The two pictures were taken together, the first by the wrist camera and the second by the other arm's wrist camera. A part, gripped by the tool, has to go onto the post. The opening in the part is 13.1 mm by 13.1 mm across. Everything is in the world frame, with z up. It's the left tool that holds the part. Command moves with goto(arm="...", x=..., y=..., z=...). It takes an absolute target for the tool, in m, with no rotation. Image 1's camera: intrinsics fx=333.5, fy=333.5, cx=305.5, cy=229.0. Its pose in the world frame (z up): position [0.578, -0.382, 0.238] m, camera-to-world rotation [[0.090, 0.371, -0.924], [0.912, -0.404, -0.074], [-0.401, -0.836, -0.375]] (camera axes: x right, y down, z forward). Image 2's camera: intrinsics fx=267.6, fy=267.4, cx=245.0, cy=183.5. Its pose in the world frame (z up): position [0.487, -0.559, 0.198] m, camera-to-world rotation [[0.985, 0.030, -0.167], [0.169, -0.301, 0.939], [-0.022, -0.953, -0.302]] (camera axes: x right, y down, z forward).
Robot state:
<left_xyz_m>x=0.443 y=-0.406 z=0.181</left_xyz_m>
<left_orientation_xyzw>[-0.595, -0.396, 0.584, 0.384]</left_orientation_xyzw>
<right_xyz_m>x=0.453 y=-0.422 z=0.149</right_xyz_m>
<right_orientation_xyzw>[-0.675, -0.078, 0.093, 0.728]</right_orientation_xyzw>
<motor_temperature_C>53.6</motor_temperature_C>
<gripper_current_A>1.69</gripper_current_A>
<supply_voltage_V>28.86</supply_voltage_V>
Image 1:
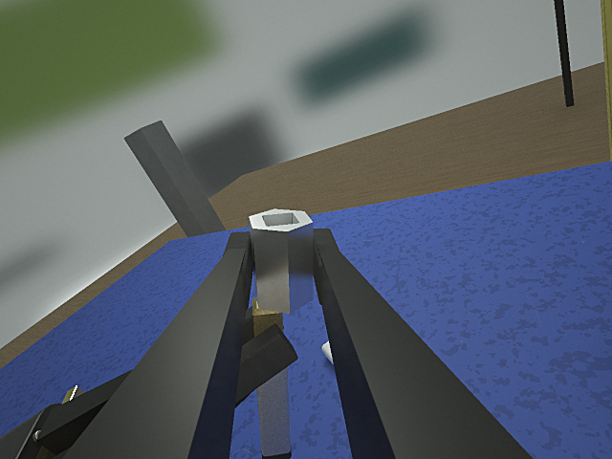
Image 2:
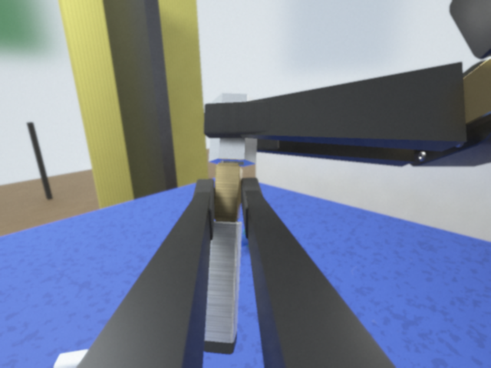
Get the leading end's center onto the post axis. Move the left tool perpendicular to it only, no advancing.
goto(arm="left", x=0.443, y=-0.413, z=0.184)
